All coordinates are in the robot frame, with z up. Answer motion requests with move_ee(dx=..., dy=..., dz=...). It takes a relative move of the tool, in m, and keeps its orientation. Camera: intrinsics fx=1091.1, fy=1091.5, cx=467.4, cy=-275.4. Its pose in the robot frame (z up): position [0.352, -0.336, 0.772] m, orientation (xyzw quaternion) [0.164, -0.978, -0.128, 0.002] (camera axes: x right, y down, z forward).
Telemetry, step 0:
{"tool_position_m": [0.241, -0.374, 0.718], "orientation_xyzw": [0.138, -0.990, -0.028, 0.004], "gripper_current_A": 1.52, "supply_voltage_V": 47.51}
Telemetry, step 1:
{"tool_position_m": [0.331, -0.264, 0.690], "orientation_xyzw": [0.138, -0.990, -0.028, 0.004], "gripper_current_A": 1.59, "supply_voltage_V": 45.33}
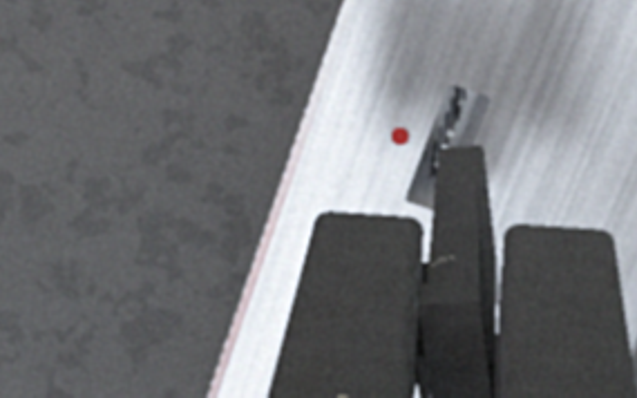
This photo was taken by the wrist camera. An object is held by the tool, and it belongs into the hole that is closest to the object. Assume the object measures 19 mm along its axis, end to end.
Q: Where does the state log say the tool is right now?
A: [0.331, -0.264, 0.690]
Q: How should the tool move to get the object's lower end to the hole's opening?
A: move_ee(dx=0.003, dy=0.000, dz=-0.007)
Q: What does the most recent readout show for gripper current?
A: 1.59 A
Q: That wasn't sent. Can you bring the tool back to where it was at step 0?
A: move_ee(dx=-0.090, dy=-0.110, dz=0.028)
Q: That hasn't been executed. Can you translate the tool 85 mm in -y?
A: move_ee(dx=0.000, dy=-0.085, dz=0.000)
